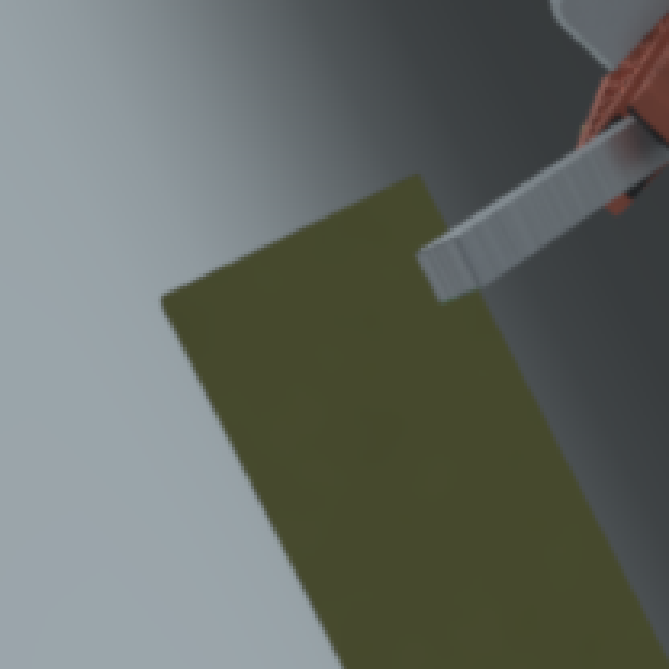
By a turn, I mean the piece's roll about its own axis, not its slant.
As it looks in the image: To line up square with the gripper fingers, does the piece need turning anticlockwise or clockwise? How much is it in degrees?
19° anticlockwise
